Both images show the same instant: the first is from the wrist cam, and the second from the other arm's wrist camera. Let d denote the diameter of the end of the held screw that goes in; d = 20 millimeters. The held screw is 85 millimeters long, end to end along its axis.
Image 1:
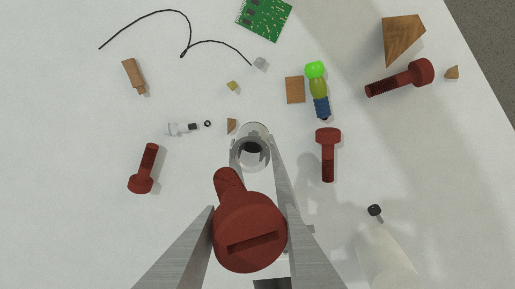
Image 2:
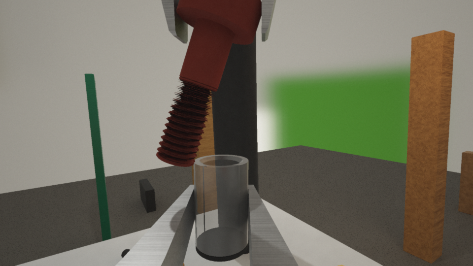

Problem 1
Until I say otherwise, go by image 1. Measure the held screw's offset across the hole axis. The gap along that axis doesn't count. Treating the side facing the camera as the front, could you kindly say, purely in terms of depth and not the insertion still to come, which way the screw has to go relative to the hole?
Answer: Toward the front

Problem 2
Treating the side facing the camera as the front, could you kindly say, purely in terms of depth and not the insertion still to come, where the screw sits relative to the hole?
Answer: Behind it

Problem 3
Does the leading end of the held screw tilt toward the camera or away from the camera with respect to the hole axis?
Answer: away

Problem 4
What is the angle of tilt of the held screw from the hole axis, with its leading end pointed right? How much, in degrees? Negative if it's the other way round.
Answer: -17

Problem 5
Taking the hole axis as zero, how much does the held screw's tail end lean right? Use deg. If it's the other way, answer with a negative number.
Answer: 17

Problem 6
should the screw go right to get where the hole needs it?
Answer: yes

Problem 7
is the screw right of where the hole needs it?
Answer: no
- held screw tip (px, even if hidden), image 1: (225, 178)
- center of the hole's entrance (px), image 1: (250, 155)
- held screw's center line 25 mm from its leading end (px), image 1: (231, 191)
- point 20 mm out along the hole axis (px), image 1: (248, 164)
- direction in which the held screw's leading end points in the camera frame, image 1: [-0.30, -0.23, 0.92]
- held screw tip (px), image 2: (175, 159)
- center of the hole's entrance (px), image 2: (221, 160)
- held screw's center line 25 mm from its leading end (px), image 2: (189, 112)
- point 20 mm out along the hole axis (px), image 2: (220, 125)
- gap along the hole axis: 3.9 mm
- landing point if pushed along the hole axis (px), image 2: (175, 167)
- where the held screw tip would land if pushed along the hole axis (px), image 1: (226, 176)
